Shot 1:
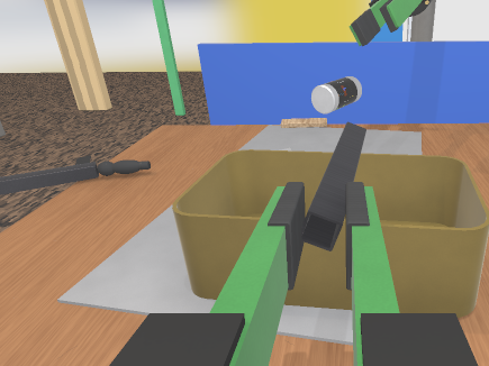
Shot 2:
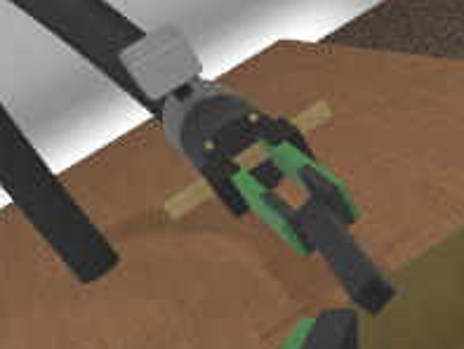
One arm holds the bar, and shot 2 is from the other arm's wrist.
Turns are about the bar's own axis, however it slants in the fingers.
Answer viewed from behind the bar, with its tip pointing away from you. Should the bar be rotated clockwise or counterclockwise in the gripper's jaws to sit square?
counterclockwise
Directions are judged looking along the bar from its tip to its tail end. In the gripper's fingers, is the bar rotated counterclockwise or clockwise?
counterclockwise
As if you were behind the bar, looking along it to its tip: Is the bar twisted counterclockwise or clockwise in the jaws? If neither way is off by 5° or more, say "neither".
clockwise
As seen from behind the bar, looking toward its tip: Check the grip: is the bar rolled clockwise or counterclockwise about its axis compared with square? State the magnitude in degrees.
clockwise, 19°
